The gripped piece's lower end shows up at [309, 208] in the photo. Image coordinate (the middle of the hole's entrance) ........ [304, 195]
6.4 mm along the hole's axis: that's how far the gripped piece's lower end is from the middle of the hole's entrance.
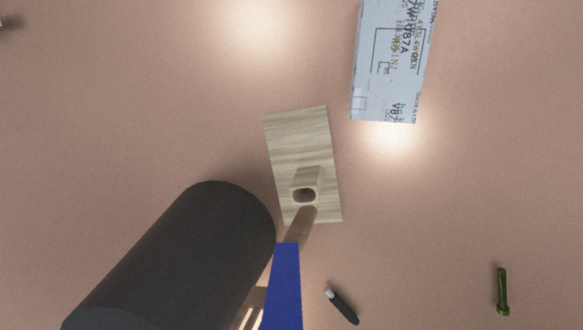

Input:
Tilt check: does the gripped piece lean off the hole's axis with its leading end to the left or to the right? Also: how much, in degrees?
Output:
right, 6°

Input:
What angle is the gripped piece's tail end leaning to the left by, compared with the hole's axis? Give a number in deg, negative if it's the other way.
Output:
6

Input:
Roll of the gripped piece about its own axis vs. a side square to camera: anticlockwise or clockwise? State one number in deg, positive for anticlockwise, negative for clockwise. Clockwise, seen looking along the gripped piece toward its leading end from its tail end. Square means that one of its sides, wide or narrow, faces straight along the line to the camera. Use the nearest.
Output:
30

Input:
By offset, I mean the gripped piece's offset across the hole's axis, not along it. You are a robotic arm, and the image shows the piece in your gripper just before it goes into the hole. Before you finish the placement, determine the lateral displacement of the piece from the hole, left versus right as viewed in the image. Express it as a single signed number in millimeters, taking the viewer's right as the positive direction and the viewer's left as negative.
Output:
+6 mm

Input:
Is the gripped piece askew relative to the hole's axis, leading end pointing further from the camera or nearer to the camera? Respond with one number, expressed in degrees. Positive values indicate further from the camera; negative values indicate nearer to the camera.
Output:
-3

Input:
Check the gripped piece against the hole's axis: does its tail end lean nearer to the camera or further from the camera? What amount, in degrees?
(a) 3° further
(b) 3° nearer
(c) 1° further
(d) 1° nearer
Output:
a

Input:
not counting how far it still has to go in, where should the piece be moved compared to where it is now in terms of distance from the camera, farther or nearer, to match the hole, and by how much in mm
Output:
nearer, 5 mm
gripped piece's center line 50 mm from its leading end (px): [287, 256]
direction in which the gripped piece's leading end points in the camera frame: [0.28, -0.34, 0.90]
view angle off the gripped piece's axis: 32°
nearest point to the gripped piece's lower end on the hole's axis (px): [302, 199]
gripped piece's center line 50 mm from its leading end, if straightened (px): [299, 256]
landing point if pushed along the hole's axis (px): [310, 203]
